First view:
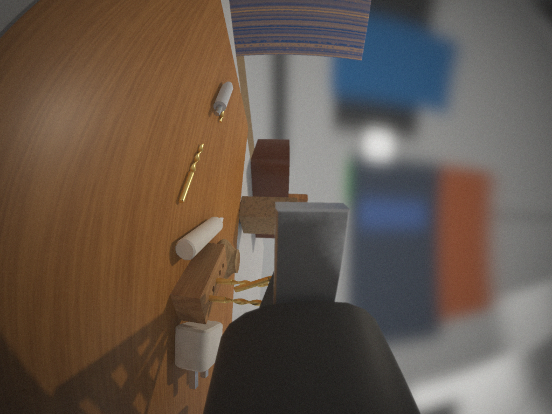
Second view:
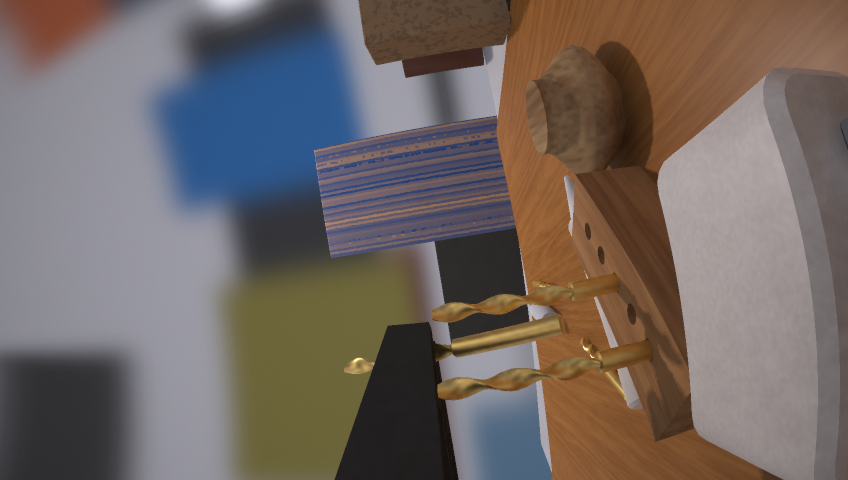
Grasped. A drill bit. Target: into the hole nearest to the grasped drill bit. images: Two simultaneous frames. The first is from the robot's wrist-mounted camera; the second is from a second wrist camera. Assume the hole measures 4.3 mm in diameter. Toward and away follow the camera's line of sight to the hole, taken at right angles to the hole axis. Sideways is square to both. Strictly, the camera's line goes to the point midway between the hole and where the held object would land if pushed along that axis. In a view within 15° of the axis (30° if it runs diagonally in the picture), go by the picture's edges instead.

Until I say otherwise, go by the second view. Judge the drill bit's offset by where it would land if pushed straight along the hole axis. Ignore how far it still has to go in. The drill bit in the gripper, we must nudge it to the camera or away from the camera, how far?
To the camera, 1 mm.
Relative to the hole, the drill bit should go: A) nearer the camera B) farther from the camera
A
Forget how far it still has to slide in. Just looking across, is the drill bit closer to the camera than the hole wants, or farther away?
farther away
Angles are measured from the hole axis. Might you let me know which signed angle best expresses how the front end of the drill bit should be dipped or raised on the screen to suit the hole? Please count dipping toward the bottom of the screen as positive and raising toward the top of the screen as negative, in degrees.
+3°
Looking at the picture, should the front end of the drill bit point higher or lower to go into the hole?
lower
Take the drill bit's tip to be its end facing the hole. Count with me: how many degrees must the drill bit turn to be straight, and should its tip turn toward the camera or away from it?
21 degrees, away from the camera.
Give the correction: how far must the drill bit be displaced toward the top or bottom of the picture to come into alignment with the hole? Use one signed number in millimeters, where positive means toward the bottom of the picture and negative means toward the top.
+1 mm
